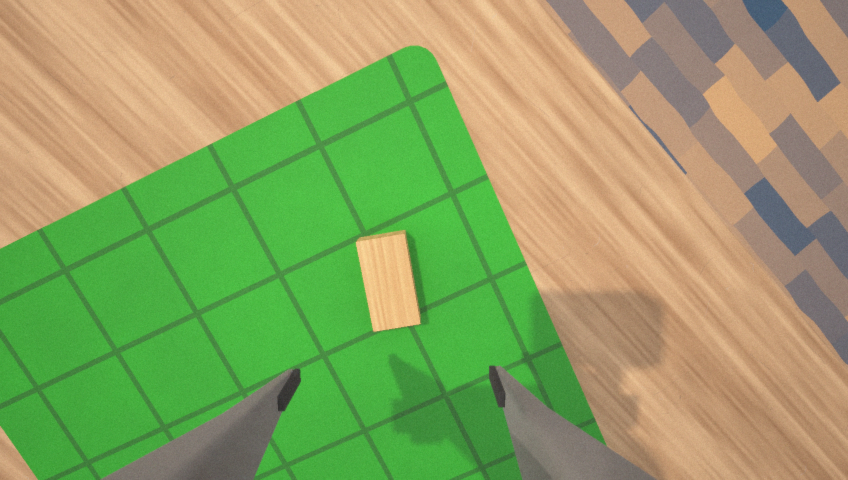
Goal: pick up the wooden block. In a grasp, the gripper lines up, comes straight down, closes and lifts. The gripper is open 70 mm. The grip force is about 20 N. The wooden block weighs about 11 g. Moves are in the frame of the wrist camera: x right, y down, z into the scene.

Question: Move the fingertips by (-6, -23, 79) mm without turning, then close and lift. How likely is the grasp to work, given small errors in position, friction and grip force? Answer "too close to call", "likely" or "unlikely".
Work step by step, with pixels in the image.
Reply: Open fingertips: (331, 289) and (457, 288)
Their height above the table: 4 mm
Way in: clear.
The fingers overlap it by 10 mm from their tips.
Width at the pads: 26 mm
Once gripped, the pads press on it about 10° from head-on.
Weight: about 11 g
Center of mass: (389, 280), 6 mm horizontally from the middle of where it's gripped
The pads can hold that.
Answer: likely

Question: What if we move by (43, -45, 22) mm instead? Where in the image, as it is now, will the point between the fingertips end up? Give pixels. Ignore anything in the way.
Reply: (500, 252)

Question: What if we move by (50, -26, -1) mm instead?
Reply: (531, 305)

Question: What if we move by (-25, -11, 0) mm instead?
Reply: (327, 342)

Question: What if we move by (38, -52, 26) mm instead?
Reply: (487, 235)

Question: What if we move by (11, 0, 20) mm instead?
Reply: (423, 358)

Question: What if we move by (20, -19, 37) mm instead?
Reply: (444, 308)

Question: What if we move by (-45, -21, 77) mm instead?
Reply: (323, 292)
